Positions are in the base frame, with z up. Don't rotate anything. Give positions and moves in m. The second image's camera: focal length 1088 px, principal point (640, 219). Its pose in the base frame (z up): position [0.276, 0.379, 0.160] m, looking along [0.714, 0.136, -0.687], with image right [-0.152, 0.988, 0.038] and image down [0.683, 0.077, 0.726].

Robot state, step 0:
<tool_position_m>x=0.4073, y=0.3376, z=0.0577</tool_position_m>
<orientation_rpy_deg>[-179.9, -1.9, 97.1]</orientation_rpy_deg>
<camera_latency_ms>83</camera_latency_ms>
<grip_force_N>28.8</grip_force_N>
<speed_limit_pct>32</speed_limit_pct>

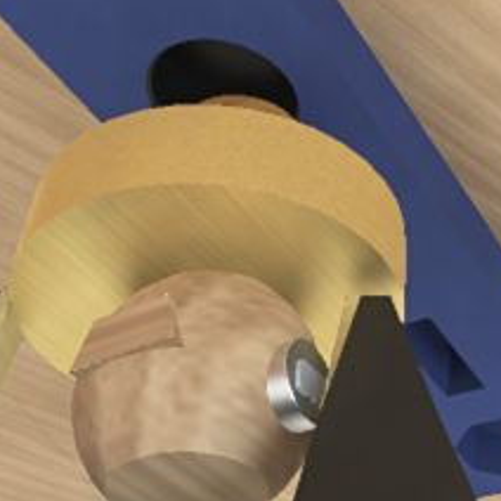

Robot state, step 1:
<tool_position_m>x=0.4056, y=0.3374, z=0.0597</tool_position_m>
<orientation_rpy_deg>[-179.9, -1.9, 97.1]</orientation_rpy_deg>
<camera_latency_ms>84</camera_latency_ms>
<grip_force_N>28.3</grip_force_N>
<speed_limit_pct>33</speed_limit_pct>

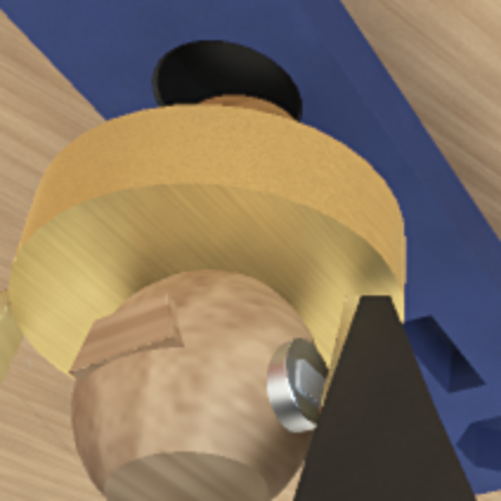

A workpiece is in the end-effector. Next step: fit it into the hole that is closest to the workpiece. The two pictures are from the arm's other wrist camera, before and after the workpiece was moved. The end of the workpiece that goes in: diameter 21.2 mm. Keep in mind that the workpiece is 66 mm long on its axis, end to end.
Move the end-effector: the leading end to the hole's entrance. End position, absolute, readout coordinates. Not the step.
x=0.4047, y=0.3331, z=0.0502
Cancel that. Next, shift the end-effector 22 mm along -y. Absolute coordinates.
x=0.4056, y=0.3154, z=0.0597
